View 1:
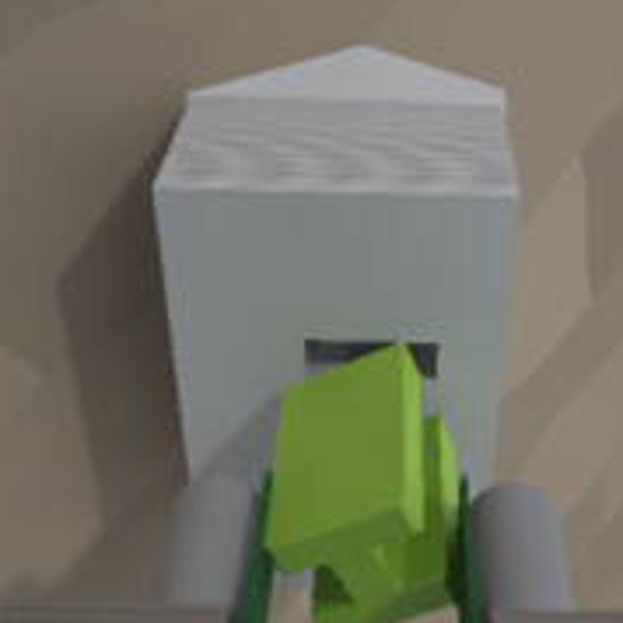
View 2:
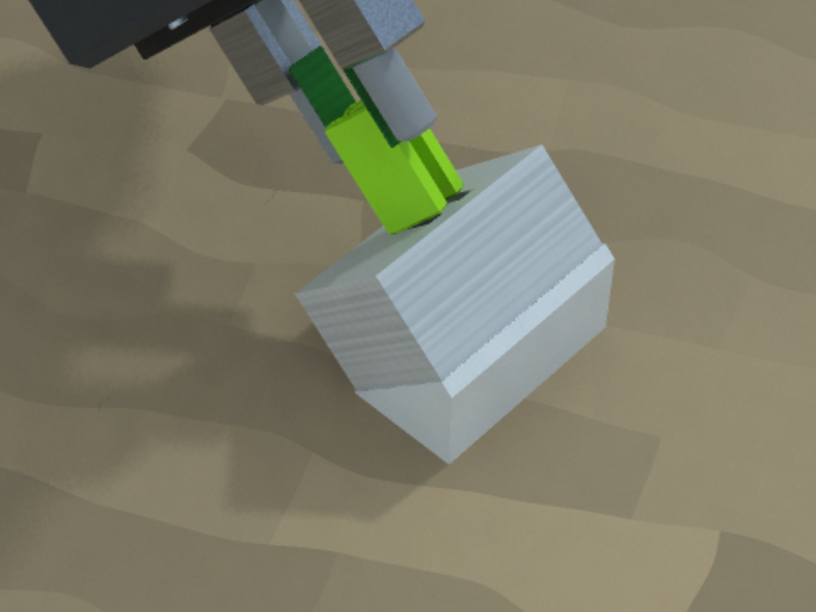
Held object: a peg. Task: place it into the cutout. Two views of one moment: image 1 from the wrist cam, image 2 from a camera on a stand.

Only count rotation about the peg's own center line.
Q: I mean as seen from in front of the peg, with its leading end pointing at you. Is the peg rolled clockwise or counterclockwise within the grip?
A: clockwise
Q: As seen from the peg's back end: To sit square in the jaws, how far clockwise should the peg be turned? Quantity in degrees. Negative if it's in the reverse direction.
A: 26
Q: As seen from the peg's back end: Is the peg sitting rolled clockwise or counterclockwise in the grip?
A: counterclockwise
